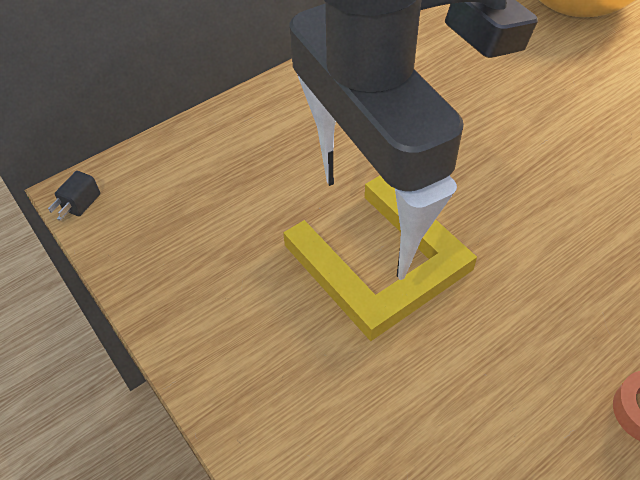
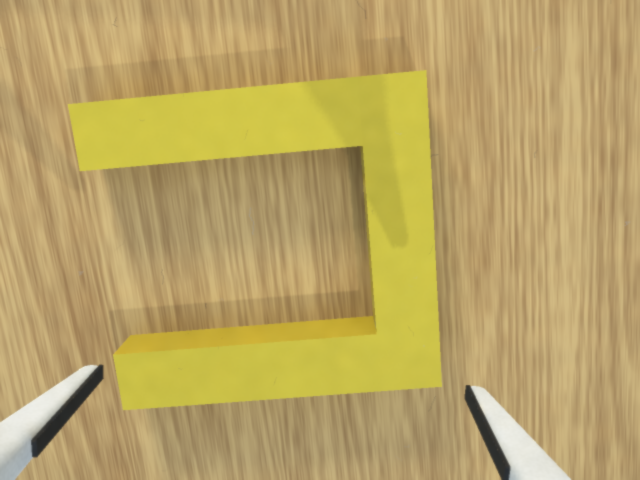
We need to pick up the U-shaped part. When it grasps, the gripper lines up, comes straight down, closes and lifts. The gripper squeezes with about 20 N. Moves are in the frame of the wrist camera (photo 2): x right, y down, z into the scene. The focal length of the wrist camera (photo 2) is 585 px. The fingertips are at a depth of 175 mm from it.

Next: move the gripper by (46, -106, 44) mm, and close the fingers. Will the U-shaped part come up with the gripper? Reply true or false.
false

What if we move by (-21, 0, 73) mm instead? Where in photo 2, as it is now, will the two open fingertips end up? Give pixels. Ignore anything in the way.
(117, 332) and (371, 346)
